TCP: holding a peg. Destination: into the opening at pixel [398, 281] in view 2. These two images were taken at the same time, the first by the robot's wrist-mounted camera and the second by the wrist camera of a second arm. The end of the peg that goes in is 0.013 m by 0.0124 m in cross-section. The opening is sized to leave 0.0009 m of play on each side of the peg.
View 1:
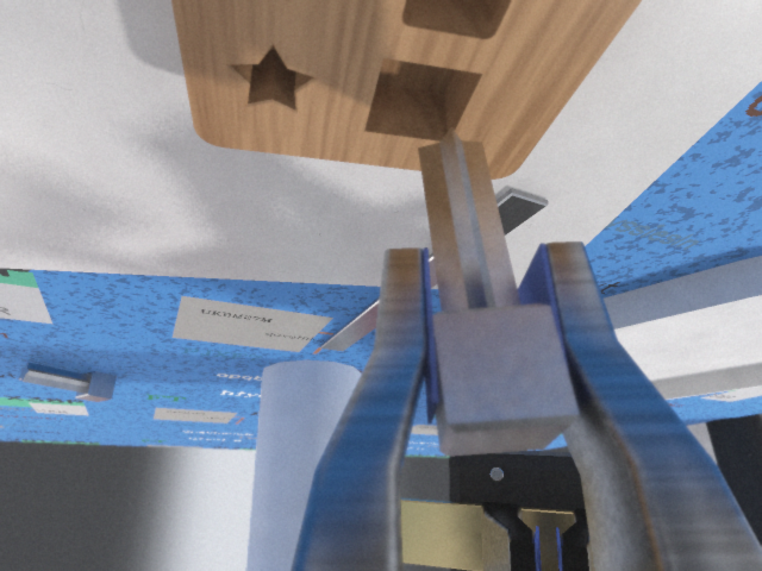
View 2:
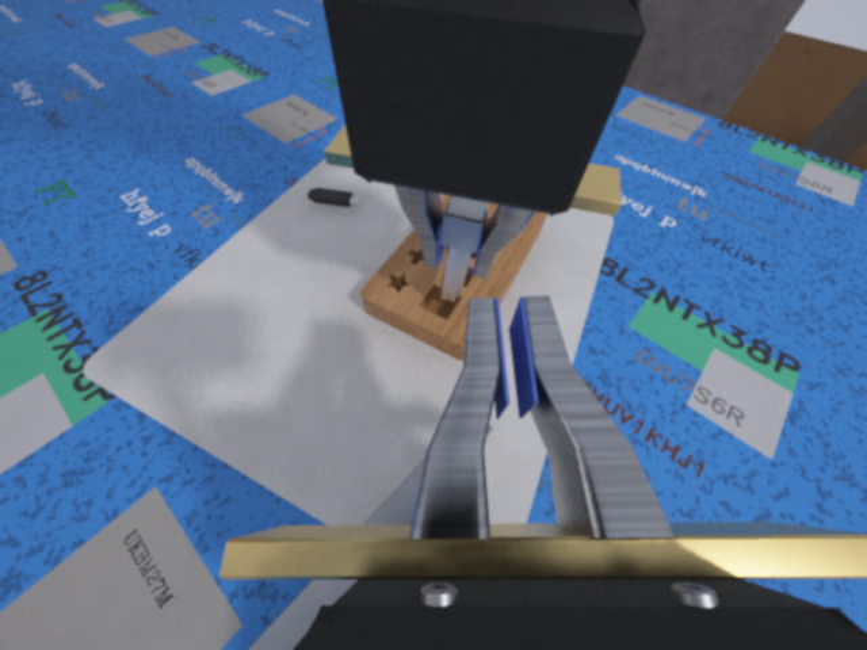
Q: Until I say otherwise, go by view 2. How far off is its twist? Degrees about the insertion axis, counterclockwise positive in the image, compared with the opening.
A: +15
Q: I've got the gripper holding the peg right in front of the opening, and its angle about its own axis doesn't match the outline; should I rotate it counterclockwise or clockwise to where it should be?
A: Rotate it 15° clockwise.
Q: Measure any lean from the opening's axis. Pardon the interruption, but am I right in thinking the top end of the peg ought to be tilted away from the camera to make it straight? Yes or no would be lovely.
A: No
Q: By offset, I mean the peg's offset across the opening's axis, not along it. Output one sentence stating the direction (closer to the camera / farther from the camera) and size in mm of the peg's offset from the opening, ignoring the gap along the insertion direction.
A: The peg is 19 mm closer to the camera.
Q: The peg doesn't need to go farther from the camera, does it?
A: Yes, it does.
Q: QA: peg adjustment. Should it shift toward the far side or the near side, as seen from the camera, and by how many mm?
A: Far side, 19 mm
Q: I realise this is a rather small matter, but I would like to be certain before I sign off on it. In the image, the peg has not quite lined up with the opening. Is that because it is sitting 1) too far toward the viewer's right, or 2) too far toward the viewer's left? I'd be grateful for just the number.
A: 1
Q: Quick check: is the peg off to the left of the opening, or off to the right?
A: It's off to the right.
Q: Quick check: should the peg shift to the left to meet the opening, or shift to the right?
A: It should shift to the left.
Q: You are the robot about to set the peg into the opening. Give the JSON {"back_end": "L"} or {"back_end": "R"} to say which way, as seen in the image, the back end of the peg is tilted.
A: {"back_end": "R"}
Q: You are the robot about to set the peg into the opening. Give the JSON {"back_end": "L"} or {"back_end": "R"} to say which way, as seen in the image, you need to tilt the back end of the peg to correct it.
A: {"back_end": "L"}
